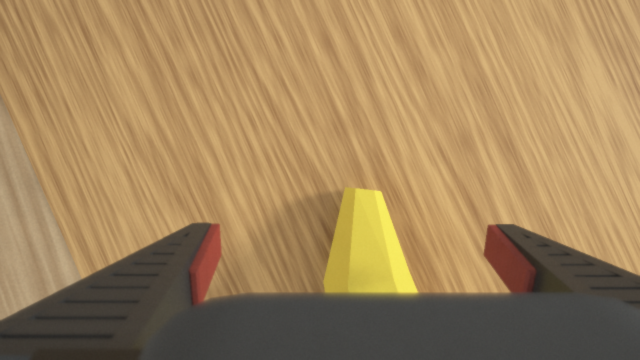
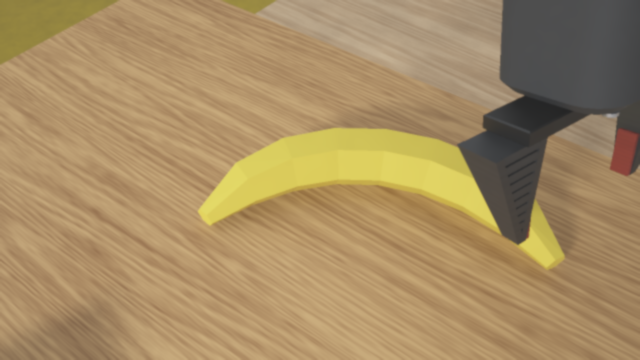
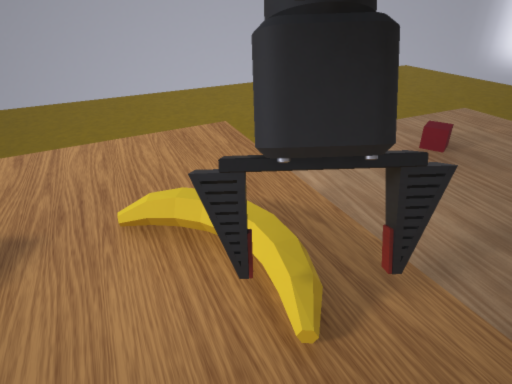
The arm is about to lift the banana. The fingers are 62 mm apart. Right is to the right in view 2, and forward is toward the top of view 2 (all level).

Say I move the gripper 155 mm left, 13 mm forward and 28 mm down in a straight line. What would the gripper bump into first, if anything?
The banana
